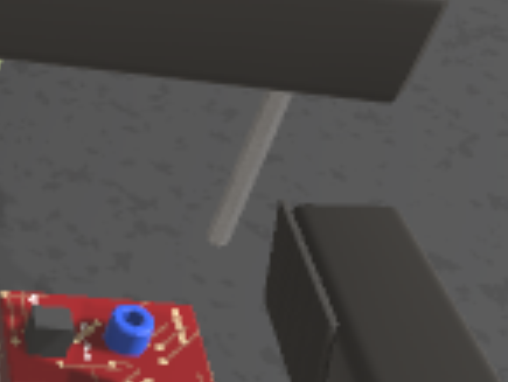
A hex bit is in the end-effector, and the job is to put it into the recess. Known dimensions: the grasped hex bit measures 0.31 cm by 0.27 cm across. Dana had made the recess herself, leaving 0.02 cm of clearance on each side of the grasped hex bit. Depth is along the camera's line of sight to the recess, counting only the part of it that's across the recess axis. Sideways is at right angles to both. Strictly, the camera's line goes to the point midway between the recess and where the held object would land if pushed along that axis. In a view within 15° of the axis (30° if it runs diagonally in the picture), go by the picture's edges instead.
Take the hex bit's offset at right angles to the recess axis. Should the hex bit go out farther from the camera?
No
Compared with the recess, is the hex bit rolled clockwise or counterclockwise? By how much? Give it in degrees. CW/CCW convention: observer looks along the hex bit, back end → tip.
Unclear from this view: probably between 37° clockwise and 20° counterclockwise. I'd look again from closer, or from another side.
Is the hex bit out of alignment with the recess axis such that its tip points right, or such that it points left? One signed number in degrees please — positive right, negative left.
0
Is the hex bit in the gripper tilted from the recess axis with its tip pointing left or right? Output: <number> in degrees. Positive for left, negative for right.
0
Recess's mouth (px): (133, 317)
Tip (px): (216, 239)
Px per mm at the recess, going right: 7.0
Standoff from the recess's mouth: 16 mm
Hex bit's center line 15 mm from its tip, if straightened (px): (253, 151)
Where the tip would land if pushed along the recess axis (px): (183, 319)
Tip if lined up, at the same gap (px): (164, 237)
